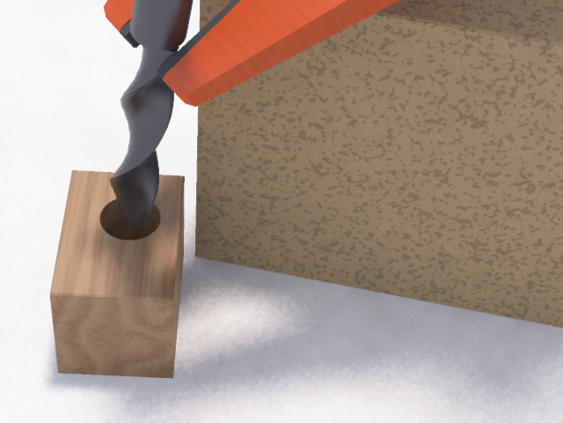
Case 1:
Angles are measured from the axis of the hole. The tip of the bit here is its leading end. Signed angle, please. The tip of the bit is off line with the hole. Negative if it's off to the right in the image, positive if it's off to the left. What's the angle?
6°
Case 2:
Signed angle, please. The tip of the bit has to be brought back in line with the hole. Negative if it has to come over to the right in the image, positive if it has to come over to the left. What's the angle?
-6°
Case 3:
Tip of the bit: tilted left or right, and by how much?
Left by 6°
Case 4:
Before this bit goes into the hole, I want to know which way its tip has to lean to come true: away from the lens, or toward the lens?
Toward the lens
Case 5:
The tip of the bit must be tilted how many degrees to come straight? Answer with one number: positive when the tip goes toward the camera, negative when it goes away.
+9°
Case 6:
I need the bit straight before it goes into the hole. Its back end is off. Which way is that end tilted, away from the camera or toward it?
Toward the camera.
